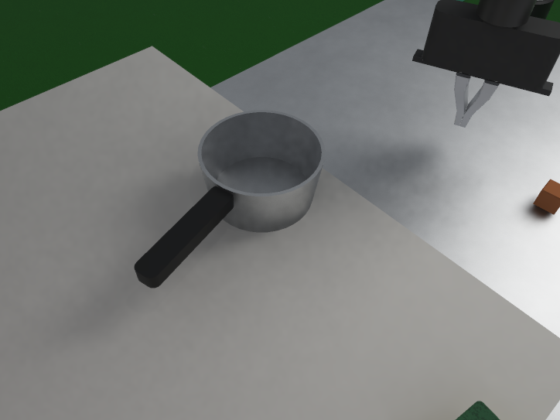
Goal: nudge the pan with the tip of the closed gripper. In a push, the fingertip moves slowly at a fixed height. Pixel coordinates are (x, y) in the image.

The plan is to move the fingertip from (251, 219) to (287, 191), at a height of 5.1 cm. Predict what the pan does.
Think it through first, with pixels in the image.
In the image, it goes mostly right.
The center of mass is at (257, 180). Projected to the push's height, it's at (257, 160).
The push's line passes below the center of mass.
Pushing right, below the center of mass, turns it counterclockwise.
Answer: It slides, and turns counterclockwise by about 25° (seen from above).
